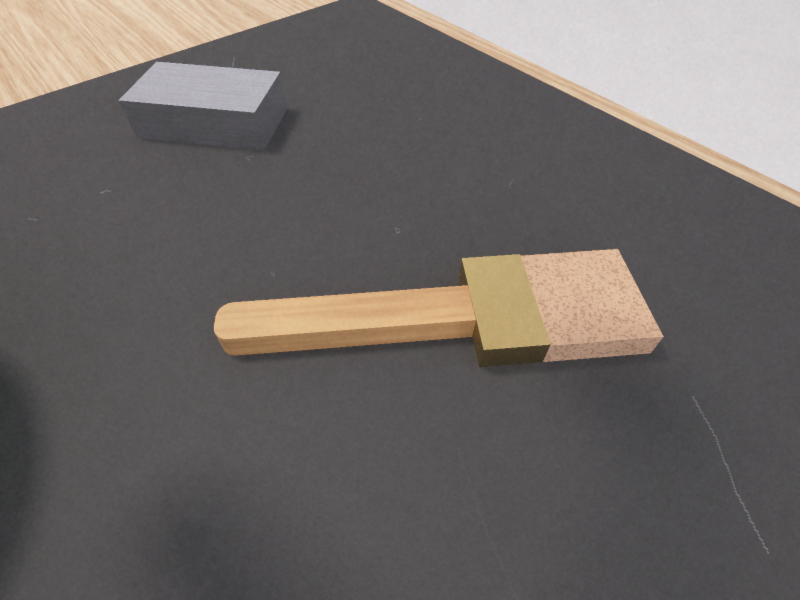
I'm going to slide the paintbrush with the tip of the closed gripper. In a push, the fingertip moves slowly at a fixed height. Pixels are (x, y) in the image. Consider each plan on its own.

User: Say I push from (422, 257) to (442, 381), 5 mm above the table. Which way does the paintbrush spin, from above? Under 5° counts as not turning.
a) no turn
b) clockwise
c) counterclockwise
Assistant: c

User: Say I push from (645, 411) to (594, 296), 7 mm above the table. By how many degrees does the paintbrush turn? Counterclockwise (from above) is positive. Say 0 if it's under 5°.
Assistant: 18

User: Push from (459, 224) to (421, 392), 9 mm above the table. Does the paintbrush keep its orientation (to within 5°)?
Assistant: No.
